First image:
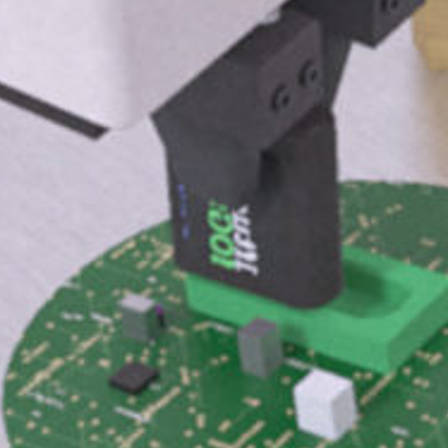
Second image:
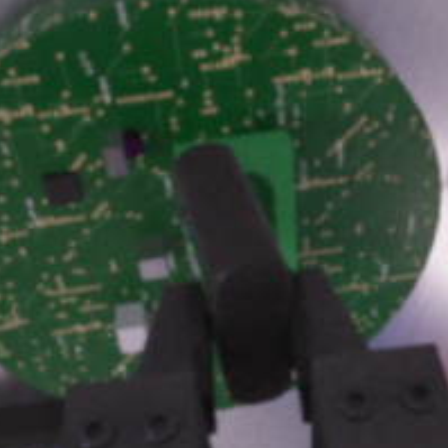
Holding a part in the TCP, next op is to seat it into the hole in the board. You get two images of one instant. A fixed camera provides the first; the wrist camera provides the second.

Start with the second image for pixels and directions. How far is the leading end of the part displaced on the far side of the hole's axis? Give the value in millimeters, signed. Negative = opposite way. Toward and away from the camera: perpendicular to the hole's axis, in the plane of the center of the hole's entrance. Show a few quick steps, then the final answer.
The second image: leading end at (211, 217), hole at (244, 247)
The first image: leading end at (257, 277), hole at (319, 277)
Let g be the gap along the axis, d the offset away from the second image's camera, and s the offset to the right in the second image
s ≈ -5.4 mm
In the second image it looks -7.7 mm out along the axis: 0.63 g + 0.77 d + 0.02 s = -7.7
In the first image it looks 1.6 mm out along the axis: 0.83 g - 0.32 d + 0.45 s = 1.6
Solving: g = 0.8 mm, d = -10.5 mm
So: -10.5

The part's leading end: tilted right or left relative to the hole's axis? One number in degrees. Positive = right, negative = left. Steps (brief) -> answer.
Leading end at (211, 217)
30 mm back along its center line: (247, 312)
If it were straight, that would be at (231, 315)
The difference has a component of 16.6 px right
At about 5.58 px/mm, that's 16.6 / 5.58 = 3.0 mm
Its tail end leans asin(3.0 / 30) = 6° that way, so its leading end points left
So: -6

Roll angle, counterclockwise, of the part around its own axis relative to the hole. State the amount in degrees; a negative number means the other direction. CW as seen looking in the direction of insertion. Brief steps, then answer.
Across its leading end, its midline runs from (185, 223) to (237, 212)
Matched to the hole, that would run from (185, 223) to (237, 212)
So it's rolled about 0°
So: 0

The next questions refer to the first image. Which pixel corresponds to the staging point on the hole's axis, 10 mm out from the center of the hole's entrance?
(313, 234)

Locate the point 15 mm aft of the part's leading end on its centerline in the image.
(253, 208)

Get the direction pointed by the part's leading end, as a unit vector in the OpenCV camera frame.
[0.02, 0.89, 0.45]

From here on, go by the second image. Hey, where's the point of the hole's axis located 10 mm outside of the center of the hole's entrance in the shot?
(251, 276)

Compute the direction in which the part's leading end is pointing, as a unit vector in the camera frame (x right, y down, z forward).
[-0.27, -0.66, 0.70]

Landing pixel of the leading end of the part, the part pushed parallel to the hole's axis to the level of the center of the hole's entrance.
(211, 215)

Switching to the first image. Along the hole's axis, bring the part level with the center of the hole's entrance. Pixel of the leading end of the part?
(258, 280)

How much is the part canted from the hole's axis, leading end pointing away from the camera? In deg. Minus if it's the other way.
-4

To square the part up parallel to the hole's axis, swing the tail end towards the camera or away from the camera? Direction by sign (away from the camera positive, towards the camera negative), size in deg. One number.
-4
